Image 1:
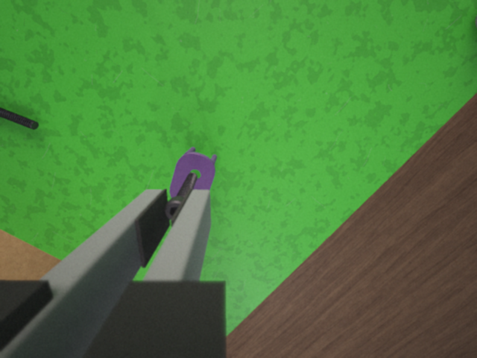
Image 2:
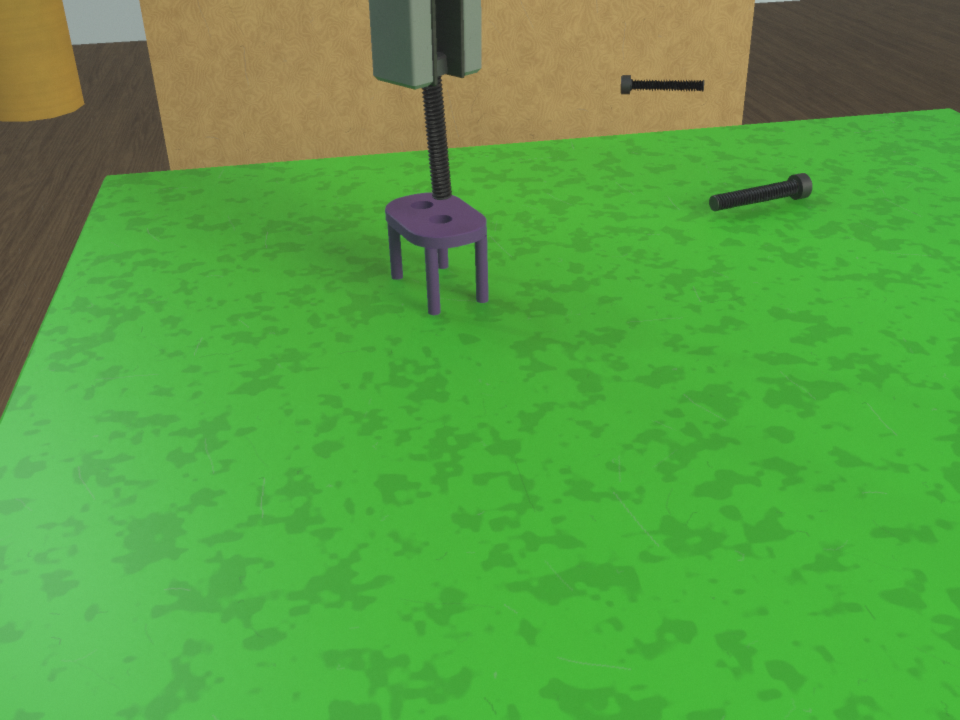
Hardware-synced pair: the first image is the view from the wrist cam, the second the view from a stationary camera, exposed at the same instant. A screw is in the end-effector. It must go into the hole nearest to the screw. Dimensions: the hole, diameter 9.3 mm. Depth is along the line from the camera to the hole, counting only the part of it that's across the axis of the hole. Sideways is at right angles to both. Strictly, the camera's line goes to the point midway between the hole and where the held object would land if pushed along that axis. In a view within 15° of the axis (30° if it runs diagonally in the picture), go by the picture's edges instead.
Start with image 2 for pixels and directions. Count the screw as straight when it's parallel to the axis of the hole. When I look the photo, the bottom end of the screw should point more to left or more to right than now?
left
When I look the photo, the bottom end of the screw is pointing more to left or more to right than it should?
right
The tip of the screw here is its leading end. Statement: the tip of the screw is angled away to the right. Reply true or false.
true
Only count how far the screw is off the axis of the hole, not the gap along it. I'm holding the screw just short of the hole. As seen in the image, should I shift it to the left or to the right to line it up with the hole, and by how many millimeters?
To the left, 1.1 mm
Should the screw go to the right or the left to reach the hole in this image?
The left
